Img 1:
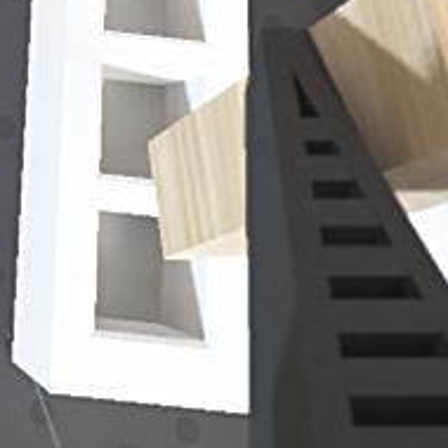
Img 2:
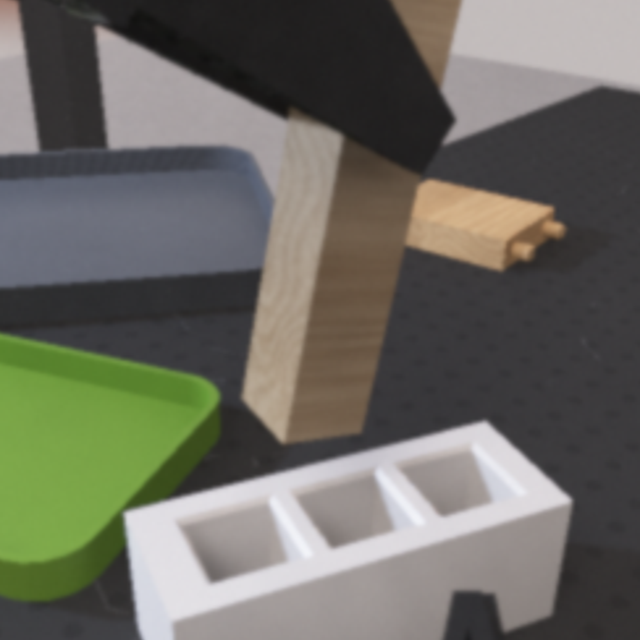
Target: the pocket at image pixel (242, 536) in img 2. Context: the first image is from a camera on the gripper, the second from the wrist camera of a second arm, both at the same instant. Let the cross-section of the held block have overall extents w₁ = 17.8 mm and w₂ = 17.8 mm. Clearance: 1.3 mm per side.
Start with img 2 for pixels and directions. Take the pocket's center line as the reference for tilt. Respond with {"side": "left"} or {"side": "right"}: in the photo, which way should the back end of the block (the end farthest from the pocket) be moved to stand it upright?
{"side": "left"}
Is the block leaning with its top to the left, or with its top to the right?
Top to the right
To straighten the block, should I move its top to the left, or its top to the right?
Top to the left
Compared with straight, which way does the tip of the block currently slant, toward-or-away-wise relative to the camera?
Toward the camera
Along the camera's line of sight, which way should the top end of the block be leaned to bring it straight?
Toward the camera
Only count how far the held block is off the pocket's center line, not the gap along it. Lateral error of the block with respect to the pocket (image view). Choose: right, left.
Right
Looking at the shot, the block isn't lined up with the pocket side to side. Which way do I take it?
Left
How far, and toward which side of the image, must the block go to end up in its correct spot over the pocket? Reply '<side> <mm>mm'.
left 12.7mm
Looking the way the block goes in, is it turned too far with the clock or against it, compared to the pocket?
Against it
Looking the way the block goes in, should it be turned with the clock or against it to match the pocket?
With it
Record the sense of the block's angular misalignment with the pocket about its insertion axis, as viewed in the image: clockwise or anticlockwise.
anticlockwise
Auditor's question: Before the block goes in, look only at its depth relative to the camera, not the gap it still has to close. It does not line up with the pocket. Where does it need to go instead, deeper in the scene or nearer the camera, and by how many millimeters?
Nearer the camera, 4.4 mm
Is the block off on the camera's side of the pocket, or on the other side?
the other side
